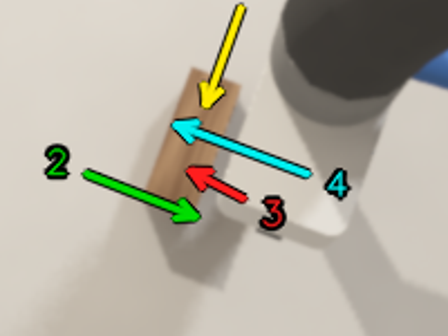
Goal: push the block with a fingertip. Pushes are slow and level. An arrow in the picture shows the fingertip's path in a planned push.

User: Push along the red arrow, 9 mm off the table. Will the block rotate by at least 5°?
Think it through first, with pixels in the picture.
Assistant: The push goes from [243, 198] to [190, 171].
In the picture, it goes mostly left.
The center of mass is at [192, 144].
The push's line passes below the center of mass.
Pushing left, below the center of mass, turns it clockwise.
Answer: Yes
